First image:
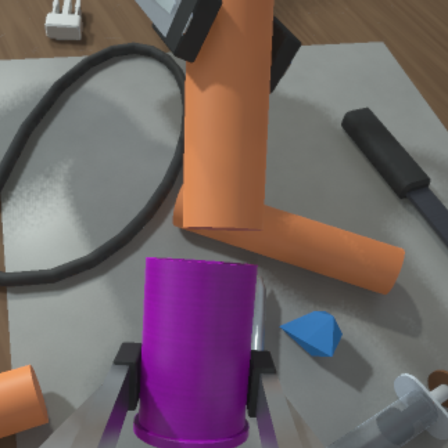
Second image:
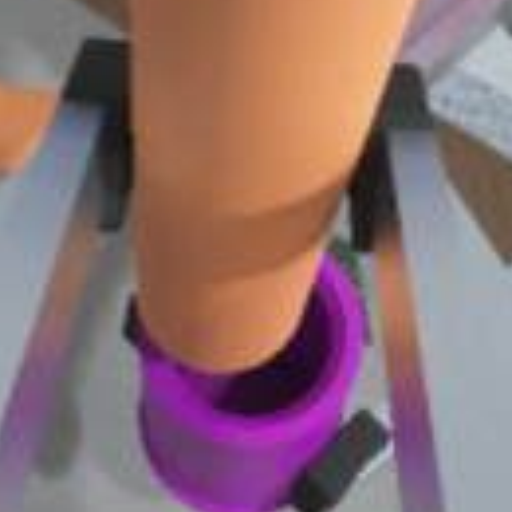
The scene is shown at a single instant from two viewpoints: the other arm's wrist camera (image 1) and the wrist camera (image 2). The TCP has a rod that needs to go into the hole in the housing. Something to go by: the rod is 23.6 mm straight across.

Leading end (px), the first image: [222, 229]
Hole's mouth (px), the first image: [202, 261]
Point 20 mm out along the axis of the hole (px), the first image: [206, 191]
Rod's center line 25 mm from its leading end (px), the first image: [225, 139]
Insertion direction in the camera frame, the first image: [-0.07, 0.98, 0.17]
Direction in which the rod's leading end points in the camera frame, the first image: [-0.03, 0.98, 0.17]
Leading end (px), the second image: [220, 287]
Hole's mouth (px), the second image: [251, 330]
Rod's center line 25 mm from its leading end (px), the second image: [230, 229]
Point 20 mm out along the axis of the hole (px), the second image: [256, 286]
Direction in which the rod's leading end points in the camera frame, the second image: [-0.08, 0.47, 0.88]
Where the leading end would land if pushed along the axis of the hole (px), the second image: [218, 308]
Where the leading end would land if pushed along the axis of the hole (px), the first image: [220, 262]

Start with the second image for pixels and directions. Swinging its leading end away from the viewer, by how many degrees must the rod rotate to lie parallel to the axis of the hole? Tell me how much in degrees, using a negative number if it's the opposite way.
-1

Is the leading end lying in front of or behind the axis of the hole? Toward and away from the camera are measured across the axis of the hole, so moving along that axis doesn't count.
Behind

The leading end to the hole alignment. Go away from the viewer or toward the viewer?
Toward
